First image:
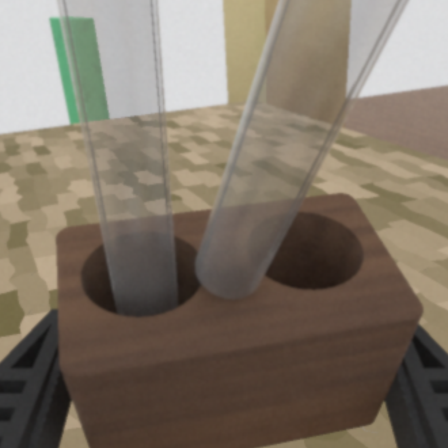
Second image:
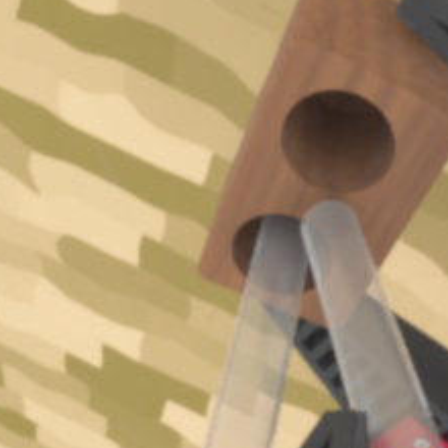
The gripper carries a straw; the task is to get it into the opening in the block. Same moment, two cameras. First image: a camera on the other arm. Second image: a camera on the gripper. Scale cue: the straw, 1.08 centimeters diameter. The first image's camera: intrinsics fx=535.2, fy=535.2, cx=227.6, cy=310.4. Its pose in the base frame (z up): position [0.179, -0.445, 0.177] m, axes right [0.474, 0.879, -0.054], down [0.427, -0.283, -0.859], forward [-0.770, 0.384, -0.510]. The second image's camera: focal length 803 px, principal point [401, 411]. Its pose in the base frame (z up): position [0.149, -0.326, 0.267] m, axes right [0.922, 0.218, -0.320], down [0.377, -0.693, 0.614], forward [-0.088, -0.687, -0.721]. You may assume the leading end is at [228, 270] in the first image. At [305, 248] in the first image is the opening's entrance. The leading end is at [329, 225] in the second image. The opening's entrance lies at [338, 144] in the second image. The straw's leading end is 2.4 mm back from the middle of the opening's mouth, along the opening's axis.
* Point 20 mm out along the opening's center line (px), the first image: [323, 145]
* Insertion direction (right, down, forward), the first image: [-0.02, 0.67, 0.75]
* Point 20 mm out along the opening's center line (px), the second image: [326, 209]
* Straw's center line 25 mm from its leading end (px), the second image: [355, 305]
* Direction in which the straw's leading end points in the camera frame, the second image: [-0.24, -0.70, 0.67]
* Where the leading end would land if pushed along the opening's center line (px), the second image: [330, 217]
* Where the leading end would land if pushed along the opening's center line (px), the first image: [228, 280]
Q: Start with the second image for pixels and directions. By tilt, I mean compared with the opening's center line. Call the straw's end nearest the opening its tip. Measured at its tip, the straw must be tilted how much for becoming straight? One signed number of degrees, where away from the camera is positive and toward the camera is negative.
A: -6°
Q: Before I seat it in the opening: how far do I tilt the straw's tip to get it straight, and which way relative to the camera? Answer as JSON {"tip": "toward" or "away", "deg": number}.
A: {"tip": "toward", "deg": 6}
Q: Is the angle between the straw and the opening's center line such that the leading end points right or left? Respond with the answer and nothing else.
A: Left
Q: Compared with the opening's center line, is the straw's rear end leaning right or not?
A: Yes
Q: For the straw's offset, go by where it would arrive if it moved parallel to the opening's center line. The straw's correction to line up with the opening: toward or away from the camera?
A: Toward
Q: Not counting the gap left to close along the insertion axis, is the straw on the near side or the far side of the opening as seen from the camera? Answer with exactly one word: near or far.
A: far
